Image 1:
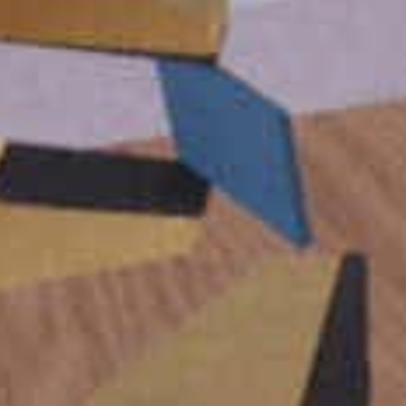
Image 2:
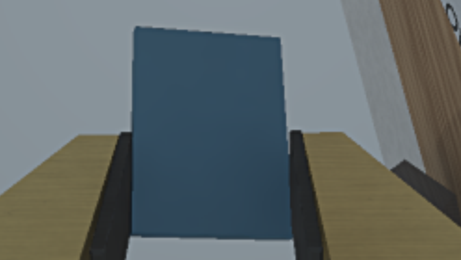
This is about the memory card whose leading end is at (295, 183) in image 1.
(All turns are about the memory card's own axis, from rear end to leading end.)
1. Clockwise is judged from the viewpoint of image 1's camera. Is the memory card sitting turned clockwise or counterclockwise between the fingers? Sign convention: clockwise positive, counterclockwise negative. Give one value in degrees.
-15
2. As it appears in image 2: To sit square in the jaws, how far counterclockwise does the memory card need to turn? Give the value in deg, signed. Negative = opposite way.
15
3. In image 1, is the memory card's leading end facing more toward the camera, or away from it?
Toward
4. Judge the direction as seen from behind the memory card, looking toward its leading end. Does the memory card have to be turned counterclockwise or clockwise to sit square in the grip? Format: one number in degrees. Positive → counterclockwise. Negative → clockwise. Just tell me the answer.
15
